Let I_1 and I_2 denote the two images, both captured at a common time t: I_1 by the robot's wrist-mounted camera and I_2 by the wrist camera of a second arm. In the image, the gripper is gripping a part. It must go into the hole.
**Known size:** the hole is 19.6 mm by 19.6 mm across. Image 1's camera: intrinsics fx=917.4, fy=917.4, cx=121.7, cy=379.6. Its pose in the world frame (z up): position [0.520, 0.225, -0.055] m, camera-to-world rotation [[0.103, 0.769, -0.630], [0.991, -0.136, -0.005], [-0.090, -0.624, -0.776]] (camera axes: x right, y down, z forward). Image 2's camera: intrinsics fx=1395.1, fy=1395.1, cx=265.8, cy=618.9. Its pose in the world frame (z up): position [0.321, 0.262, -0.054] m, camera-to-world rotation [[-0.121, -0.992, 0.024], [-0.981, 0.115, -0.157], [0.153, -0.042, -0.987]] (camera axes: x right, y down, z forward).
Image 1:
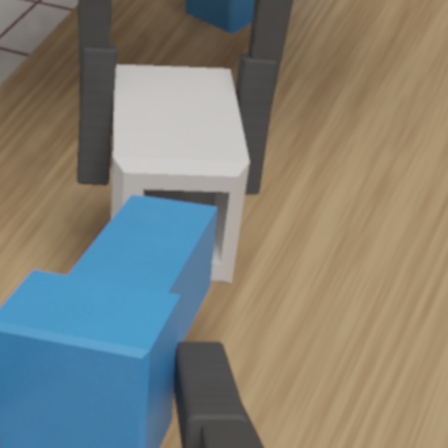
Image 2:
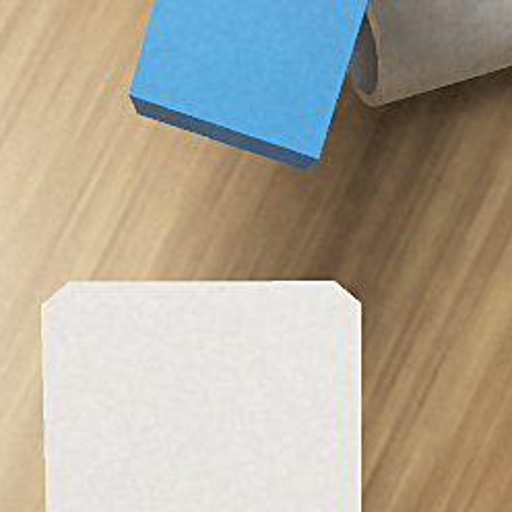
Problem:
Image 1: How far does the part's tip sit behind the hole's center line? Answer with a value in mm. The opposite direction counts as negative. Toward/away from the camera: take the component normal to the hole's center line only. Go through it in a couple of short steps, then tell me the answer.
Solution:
Image 1: tip at [171, 241], hole at [183, 227]
Image 2: tip at [222, 135], hole at [189, 296]
Let g be the gap along the axis, d the offset away from image 1's camera, and s the offset to the right in image 1
s ≈ -2.8 mm
In image 1 it looks 2.6 mm out along the axis: 0.54 g + 0.84 d + 0.01 s = 2.6
In image 2 it looks 15.8 mm out along the axis: 0.99 g - 0.1 d + 0.01 s = 15.8
Solving: g = 15.3 mm, d = -6.7 mm
Answer: -6.7

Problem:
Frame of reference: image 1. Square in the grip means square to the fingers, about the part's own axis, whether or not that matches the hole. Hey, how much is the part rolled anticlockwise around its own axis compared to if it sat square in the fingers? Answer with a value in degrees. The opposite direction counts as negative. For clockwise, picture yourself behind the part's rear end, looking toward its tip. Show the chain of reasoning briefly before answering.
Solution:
Across its tip, its midline runs from [130, 234] to [213, 247]
Square in the fingers, that would run from [130, 235] to [213, 246]
So it's rolled about 1° clockwise
Answer: -1

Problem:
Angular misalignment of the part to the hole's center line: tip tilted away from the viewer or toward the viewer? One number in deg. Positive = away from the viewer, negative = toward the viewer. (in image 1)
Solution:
+10

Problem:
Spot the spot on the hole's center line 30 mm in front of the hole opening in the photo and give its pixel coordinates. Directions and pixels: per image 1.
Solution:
[190, 305]

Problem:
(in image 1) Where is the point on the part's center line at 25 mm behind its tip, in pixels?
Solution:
[138, 293]

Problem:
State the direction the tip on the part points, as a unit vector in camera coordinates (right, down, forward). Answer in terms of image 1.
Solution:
[0.30, -0.53, 0.79]

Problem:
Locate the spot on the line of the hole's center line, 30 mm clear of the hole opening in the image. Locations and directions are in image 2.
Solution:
[185, 0]

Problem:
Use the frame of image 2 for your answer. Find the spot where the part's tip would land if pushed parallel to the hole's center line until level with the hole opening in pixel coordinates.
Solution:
[224, 290]

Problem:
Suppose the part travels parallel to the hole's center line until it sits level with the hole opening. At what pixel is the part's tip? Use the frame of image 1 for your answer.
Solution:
[169, 204]
